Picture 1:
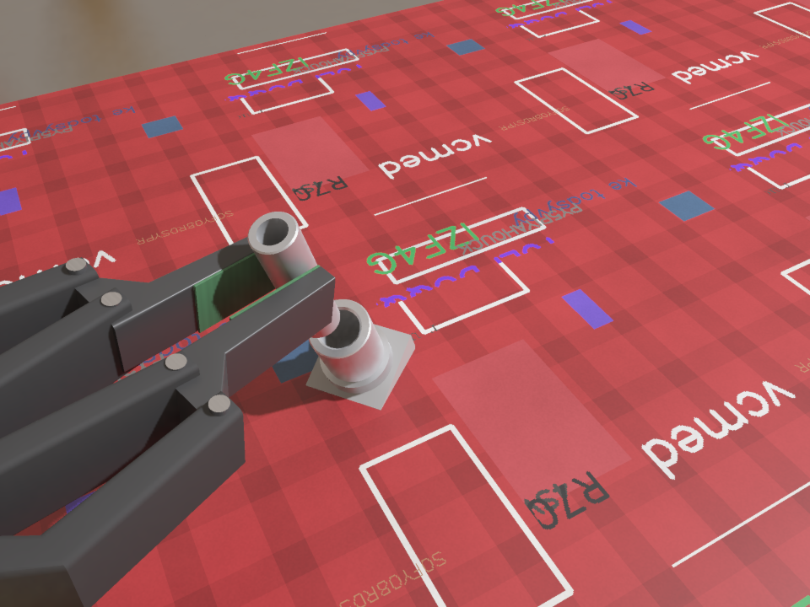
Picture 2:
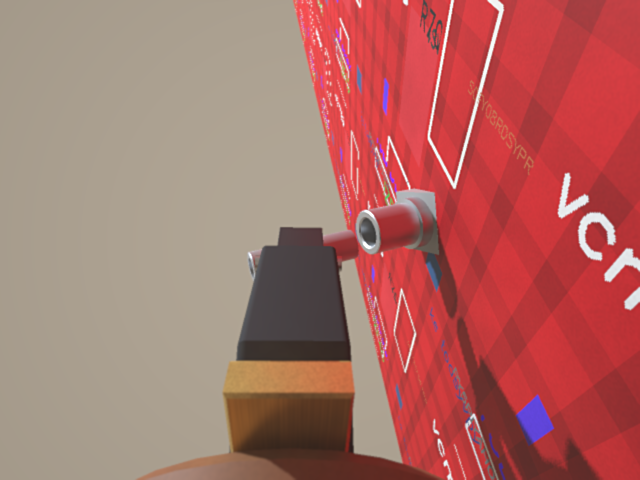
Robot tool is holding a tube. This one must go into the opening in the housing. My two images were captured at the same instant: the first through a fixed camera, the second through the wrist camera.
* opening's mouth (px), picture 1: (338, 327)
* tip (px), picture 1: (319, 318)
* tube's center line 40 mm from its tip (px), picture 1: (278, 244)
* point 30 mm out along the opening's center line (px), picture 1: (312, 284)
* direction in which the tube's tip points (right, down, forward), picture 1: [0.15, 0.49, 0.86]
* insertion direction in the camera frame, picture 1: [0.16, 0.43, 0.89]
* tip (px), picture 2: (351, 244)
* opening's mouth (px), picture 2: (367, 232)
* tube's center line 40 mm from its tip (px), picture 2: (264, 265)
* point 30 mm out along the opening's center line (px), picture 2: (307, 246)
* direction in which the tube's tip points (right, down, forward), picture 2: [0.92, -0.21, 0.33]
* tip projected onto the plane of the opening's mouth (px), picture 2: (370, 239)
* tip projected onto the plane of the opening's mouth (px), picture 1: (327, 331)
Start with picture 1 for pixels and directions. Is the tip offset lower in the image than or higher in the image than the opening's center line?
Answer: lower
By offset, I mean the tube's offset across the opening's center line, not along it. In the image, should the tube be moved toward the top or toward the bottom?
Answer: Top
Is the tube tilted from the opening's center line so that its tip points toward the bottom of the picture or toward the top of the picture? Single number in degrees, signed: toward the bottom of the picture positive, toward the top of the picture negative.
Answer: 4
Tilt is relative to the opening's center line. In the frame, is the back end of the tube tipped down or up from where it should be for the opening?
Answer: up
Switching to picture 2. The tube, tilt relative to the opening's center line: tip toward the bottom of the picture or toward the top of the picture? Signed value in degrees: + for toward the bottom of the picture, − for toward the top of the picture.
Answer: 0
